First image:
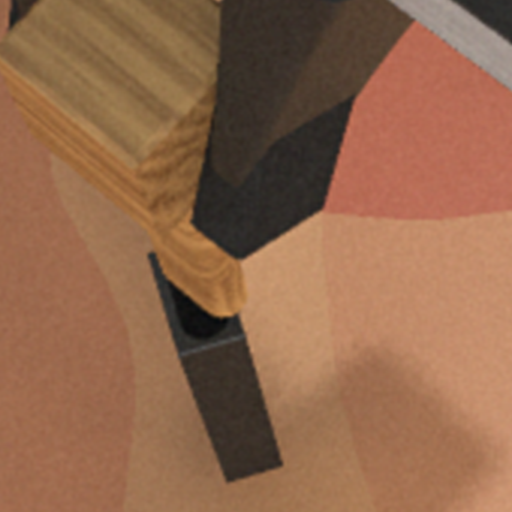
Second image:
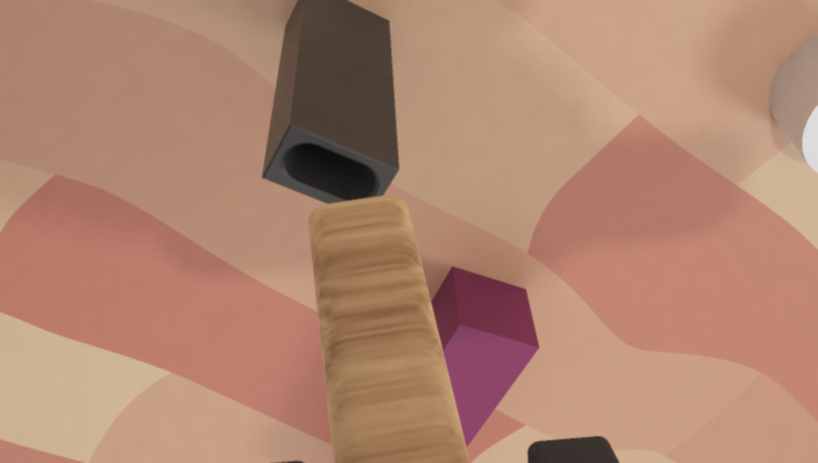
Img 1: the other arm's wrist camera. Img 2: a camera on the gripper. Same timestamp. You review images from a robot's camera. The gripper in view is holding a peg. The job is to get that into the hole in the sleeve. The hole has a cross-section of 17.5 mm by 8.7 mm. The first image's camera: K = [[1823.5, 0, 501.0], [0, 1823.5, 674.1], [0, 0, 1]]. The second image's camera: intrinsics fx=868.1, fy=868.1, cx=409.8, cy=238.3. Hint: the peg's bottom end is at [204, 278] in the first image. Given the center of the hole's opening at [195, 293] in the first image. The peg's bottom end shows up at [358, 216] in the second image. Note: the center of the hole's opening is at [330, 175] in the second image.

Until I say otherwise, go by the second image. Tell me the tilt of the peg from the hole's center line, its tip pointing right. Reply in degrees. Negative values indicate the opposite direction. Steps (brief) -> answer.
Tip at [358, 216]
30 mm back along its center line: [381, 349]
If it were straight, that would be at [358, 341]
The difference has a component of 23.7 px right
At about 6.92 px/mm, that's 23.7 / 6.92 = 3.4 mm
Its back end leans asin(3.4 / 30) = 7° that way, so its tip points left
Final answer: -7

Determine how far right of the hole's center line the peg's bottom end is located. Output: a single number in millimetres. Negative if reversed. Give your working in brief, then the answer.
Tip at [358, 216], hole at [330, 175]
Gap along the axis ≈ 13.0 mm
Pushed straight in, it lands at [358, 174]
Its miss has a component of 27.8 px right
Scale that way ≈ 5.5 px/mm
Offset = 27.8 / 5.5 = 5.1 mm
Final answer: 5.1

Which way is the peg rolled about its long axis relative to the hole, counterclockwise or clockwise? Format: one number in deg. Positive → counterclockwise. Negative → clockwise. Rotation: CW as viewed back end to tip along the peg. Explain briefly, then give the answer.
Across its tip, its midline runs from [311, 224] to [404, 209]
Matched to the hole, that would run from [315, 203] to [399, 229]
So it's rolled about 32° counterclockwise
Final answer: 32

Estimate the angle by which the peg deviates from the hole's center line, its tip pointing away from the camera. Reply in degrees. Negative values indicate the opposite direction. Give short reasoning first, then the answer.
Tip at [358, 216]
30 mm back along its center line: [381, 349]
If it were straight, that would be at [358, 341]
The difference has a component of 8.6 px away from the camera
At about 4.92 px/mm, that's 8.6 / 4.92 = 1.7 mm
Its back end leans asin(1.7 / 30) = 3° that way, so its tip points towards the camera
Final answer: -3

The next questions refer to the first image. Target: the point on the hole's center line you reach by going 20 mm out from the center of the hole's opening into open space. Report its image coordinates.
[178, 241]

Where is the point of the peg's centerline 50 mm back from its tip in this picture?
[165, 161]

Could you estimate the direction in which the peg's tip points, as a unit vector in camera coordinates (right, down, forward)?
[-0.04, 0.13, 0.99]

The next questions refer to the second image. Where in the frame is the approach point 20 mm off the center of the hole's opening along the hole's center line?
[327, 243]

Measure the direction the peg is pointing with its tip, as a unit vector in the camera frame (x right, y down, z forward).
[-0.16, -0.66, 0.73]

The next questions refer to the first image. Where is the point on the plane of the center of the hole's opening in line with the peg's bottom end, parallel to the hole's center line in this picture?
[215, 311]
